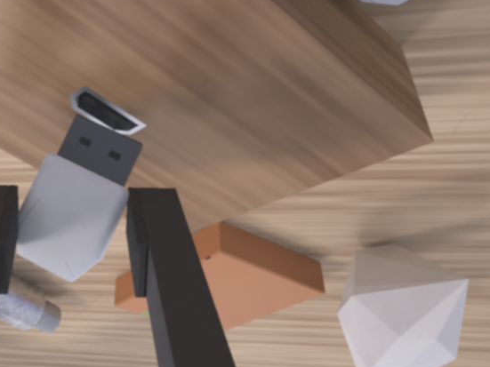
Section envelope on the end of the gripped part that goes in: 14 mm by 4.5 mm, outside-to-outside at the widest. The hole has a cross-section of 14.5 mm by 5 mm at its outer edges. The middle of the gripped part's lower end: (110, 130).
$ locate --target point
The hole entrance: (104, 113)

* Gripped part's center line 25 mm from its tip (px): (53, 250)
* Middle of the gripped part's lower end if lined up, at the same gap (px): (102, 129)
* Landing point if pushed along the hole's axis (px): (111, 113)

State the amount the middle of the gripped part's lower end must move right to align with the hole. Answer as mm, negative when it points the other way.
-1

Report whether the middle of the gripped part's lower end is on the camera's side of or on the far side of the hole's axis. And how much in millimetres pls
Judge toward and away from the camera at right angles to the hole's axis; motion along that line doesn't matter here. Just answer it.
0 mm

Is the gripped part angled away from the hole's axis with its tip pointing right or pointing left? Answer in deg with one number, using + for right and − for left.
20

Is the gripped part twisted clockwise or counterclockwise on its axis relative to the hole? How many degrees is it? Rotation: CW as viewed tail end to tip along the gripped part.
Counterclockwise, 41 degrees

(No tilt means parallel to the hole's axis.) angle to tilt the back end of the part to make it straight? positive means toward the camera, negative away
+29°

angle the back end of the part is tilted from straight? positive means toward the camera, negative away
-29°
